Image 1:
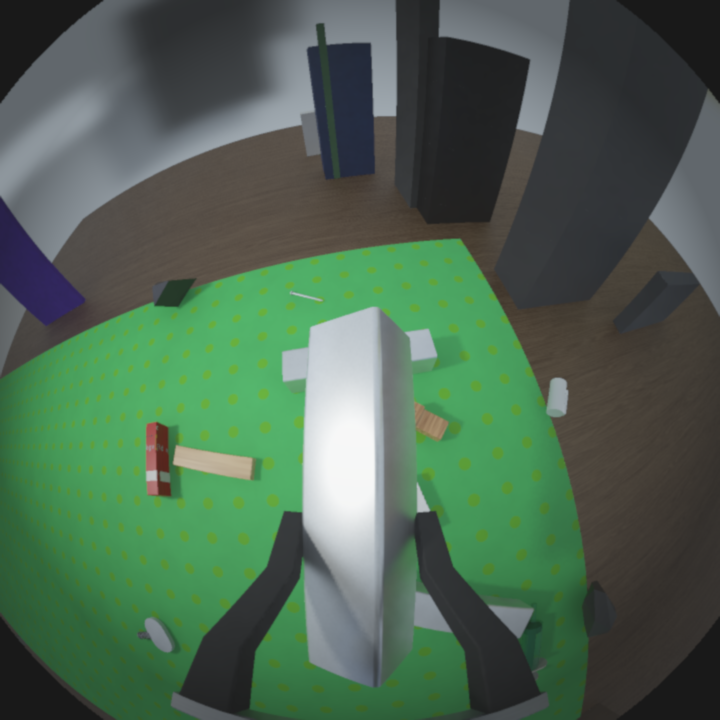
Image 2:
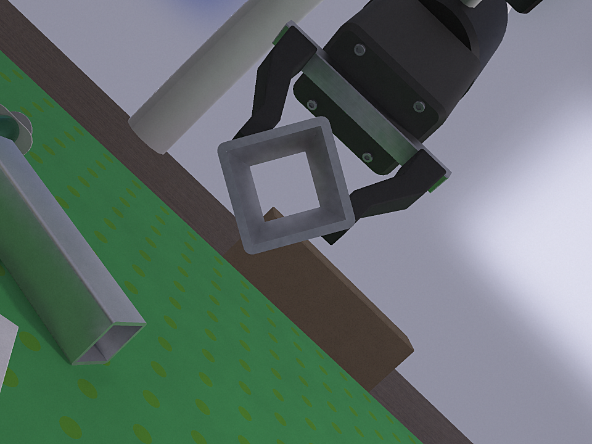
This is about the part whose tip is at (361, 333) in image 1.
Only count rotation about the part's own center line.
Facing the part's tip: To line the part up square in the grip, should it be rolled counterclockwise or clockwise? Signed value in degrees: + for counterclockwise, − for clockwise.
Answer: +32

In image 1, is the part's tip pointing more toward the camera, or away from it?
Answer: Away

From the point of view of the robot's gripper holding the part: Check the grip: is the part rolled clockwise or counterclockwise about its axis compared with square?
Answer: Counterclockwise

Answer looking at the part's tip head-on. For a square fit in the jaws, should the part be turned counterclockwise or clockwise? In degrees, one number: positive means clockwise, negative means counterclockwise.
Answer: -32

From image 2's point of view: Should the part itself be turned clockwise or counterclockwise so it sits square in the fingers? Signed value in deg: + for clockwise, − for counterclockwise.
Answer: -32
